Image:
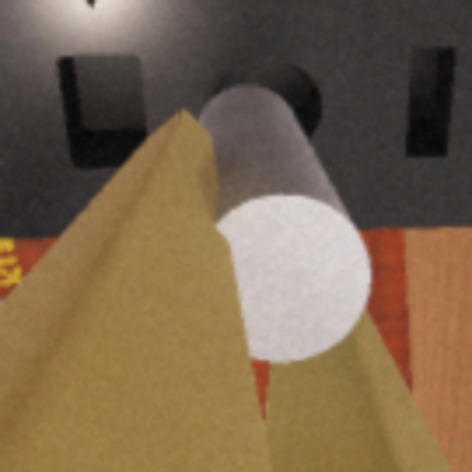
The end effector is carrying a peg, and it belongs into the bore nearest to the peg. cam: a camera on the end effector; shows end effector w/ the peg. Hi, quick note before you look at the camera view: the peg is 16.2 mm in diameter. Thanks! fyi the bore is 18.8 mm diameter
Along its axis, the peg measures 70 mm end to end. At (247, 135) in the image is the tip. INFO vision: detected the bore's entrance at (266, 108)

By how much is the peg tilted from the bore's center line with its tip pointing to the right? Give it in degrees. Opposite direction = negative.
-3

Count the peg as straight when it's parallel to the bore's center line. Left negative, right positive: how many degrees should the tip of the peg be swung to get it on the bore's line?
3°

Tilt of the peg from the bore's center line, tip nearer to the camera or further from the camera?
Further

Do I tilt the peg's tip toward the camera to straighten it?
Yes.

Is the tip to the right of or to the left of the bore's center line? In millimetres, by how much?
3 mm left

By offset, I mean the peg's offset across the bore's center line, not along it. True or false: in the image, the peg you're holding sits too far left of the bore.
True

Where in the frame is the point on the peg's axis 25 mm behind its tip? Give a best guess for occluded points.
(255, 170)

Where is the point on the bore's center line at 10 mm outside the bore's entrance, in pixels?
(268, 137)

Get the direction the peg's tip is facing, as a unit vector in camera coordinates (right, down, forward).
[-0.04, -0.25, 0.97]

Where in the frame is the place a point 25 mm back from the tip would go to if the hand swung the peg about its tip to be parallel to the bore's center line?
(247, 222)

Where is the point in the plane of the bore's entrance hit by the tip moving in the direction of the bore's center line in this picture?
(246, 110)
